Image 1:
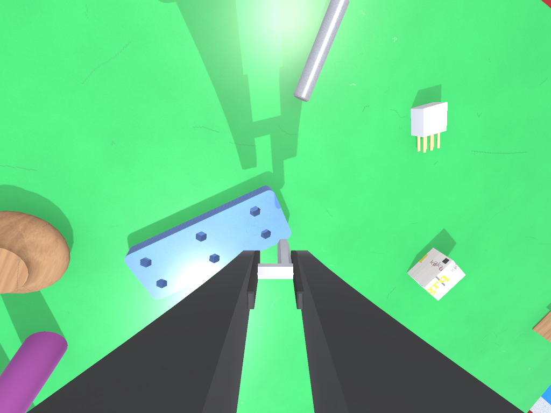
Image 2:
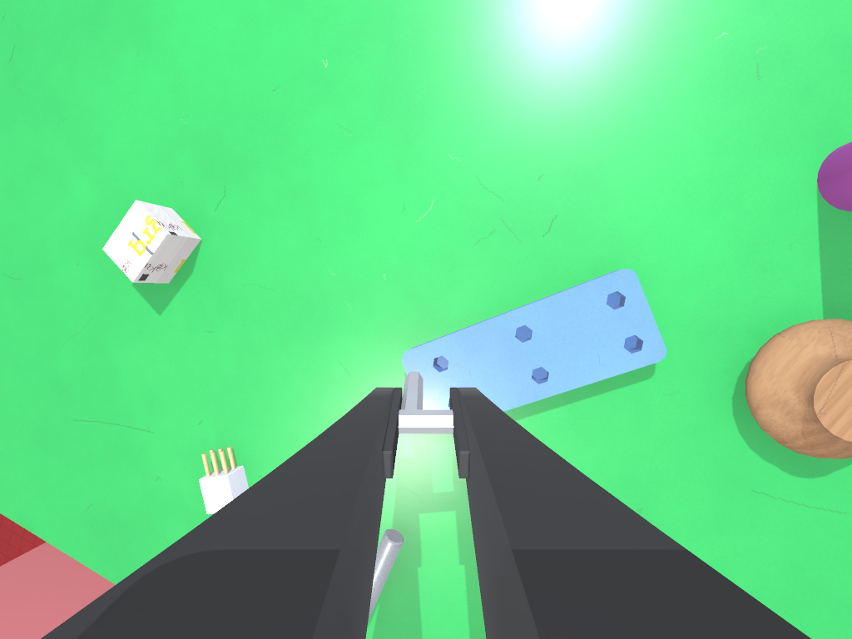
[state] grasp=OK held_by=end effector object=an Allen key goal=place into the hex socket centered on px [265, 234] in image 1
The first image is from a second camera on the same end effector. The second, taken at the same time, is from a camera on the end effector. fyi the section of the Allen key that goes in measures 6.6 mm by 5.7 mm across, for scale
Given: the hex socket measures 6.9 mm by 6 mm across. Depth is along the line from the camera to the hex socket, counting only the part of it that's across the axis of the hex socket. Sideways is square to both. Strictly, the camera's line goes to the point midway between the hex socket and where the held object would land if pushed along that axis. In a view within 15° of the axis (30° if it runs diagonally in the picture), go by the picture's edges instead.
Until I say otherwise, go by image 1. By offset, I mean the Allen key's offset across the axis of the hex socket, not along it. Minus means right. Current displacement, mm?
-6.6 mm

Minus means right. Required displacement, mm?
6.6 mm

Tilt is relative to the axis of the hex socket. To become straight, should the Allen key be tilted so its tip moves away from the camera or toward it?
It should be tilted so its tip moves toward the camera.

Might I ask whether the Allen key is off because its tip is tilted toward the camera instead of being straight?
No

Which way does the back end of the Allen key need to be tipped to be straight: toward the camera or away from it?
The back end needs to be tipped away from the camera.

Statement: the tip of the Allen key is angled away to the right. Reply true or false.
true

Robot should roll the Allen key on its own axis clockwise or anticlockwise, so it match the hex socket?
anticlockwise

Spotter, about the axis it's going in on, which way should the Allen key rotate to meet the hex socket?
Counterclockwise

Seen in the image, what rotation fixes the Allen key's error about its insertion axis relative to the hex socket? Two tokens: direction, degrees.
anticlockwise 23
